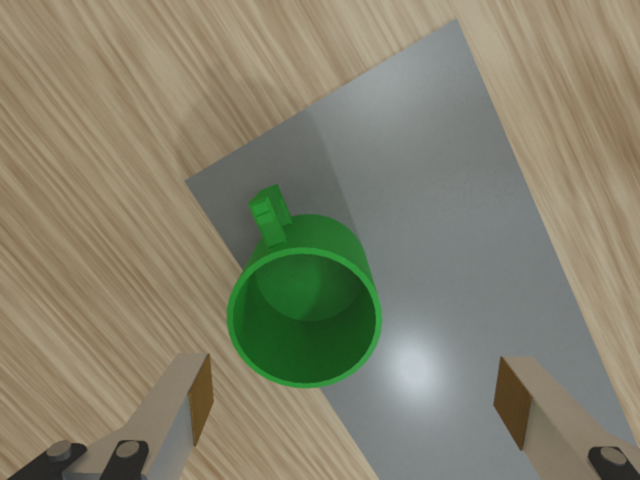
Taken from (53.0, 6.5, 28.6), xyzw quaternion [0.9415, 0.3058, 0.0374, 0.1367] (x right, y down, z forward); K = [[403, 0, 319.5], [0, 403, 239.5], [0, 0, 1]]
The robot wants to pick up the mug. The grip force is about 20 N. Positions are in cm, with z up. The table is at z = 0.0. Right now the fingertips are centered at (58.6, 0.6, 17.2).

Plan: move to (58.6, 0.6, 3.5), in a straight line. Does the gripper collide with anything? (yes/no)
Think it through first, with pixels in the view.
Path of the gripper's tip: (353, 379) to (339, 251)
Height above the table: 17.2 cm to 3.5 cm
After 9.1 cm, a finger hits the mug at (256, 269).
Answer: yes

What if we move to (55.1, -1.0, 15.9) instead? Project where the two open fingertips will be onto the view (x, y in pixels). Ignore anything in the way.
(117, 336) and (379, 339)

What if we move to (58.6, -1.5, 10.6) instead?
(225, 326) and (413, 328)
